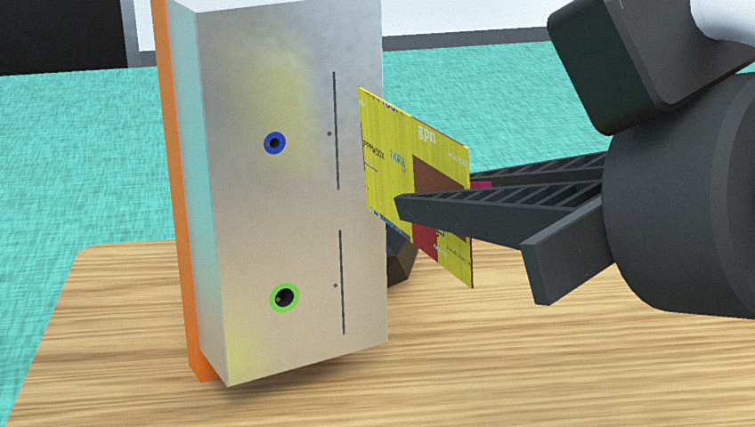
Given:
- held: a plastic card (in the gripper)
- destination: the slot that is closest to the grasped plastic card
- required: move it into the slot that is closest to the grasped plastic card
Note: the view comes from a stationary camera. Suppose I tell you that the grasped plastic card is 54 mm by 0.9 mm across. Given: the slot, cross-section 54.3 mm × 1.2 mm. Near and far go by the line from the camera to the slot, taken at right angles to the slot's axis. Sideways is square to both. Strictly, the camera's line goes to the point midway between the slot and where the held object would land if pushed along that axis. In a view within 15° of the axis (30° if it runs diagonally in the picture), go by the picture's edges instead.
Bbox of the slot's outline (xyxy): [332, 73, 339, 188]
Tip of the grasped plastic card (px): (363, 148)
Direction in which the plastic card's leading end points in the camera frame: [-0.44, -0.35, 0.82]
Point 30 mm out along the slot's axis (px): (367, 151)
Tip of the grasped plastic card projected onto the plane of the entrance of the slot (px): (336, 131)
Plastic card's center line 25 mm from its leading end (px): (390, 167)
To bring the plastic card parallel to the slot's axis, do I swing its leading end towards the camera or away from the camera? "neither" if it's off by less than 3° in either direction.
neither
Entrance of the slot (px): (336, 132)
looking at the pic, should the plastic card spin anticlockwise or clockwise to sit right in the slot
clockwise
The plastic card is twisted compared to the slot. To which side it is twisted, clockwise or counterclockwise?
Counterclockwise
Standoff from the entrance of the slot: 26 mm
